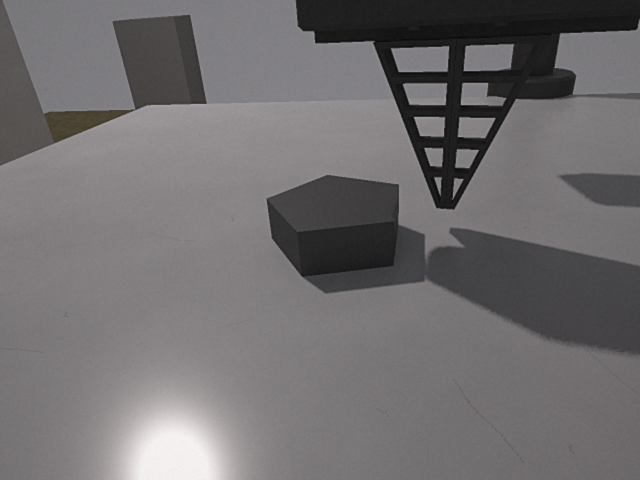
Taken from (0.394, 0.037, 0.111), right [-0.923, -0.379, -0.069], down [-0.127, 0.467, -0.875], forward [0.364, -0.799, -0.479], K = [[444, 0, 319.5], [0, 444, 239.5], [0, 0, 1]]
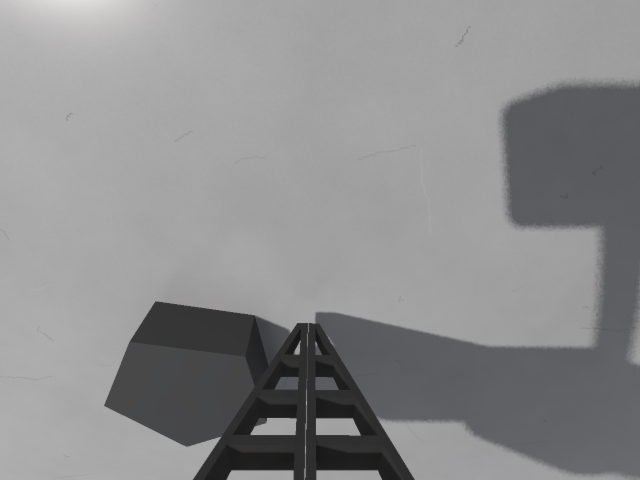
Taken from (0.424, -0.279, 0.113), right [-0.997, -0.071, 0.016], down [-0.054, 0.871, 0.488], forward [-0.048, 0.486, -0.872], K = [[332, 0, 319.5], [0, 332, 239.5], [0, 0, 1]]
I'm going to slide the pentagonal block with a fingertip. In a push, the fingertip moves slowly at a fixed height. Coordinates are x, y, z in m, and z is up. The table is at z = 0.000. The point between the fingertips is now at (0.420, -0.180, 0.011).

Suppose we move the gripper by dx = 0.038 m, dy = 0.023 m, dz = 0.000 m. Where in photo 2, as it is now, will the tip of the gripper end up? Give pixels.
(219, 364)

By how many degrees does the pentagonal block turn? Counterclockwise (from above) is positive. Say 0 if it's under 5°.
0
